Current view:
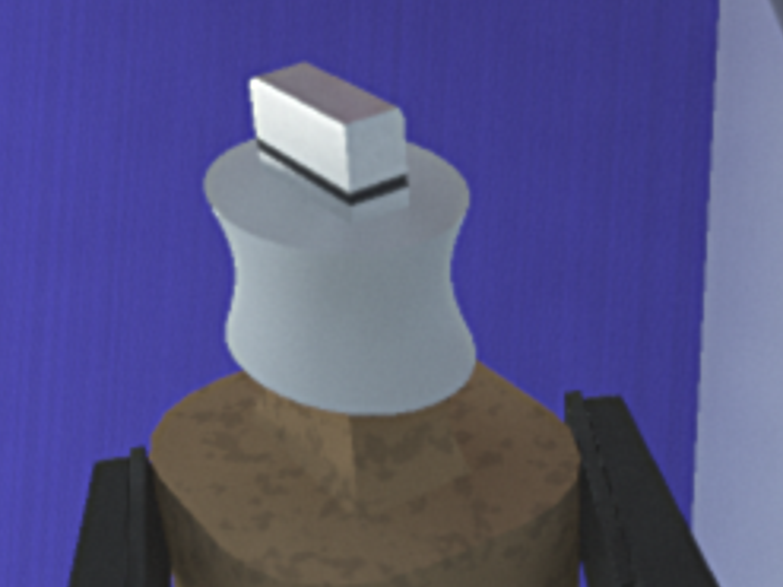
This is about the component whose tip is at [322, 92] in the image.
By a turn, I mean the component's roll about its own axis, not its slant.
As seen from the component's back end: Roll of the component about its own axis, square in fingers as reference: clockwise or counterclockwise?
clockwise

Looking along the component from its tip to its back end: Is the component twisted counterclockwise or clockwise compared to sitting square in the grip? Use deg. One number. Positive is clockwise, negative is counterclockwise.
-27
